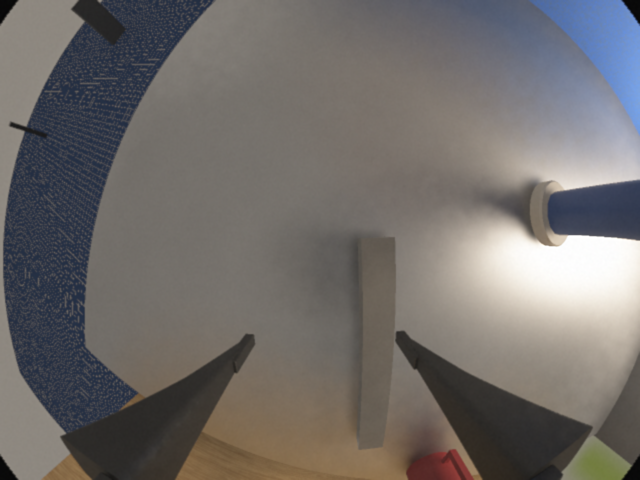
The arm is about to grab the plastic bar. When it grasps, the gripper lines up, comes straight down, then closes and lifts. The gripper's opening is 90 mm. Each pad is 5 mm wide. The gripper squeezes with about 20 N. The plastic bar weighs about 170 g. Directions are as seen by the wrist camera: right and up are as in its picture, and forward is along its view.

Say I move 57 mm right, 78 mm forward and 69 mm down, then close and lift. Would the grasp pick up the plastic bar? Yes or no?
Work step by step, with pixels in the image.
Open fingertips: [335, 370] and [418, 363]
Their height above the table: 13 mm
Way in: clear.
The fingers overlap it by 11 mm from their tips.
Width at the pads: 30 mm
Once gripped, the pads press on it head-on.
Weight: about 170 g
Center of mass: [375, 363], 6 mm horizontally from the middle of where it's gripped
The pads can hold that.
Answer: Yes
